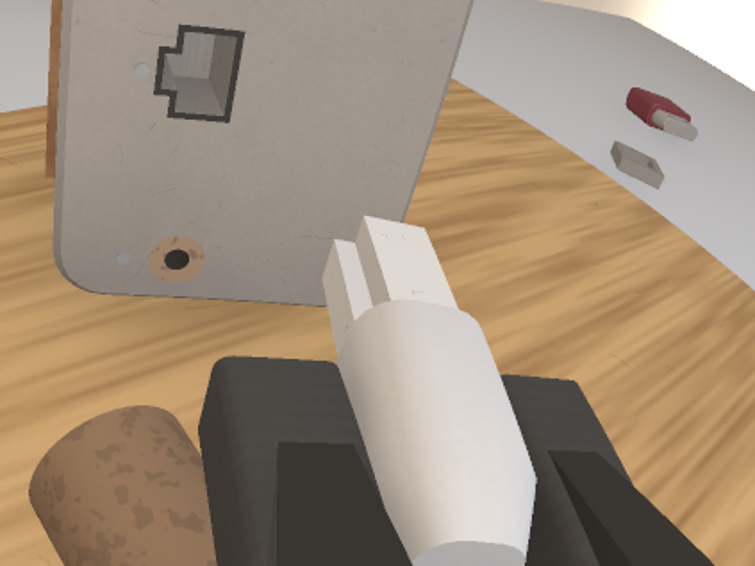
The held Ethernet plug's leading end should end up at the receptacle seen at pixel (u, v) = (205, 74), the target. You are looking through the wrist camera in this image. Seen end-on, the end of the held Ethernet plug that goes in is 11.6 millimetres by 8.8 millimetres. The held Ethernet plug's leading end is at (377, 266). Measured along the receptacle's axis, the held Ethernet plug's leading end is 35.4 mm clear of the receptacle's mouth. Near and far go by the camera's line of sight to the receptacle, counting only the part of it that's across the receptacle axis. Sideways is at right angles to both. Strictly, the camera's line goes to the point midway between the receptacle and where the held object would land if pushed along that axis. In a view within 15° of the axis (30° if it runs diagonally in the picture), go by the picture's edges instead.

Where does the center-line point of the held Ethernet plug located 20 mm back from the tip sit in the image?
(415, 400)

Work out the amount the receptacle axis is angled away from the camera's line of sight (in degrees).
22

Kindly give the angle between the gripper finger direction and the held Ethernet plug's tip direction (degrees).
8

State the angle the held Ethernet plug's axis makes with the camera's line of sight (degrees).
36

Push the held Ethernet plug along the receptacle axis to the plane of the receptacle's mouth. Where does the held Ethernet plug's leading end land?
(299, 124)

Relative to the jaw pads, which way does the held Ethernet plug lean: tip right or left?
right

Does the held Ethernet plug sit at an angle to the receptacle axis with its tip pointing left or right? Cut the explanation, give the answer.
right

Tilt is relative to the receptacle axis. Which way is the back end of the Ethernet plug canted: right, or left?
It's canted left.

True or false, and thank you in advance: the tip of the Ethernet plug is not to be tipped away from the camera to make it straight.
True

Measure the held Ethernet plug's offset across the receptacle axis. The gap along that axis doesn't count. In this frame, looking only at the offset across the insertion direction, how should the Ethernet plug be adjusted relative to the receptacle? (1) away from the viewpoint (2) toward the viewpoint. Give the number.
2

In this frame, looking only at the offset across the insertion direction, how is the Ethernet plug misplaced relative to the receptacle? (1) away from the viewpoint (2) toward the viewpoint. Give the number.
1
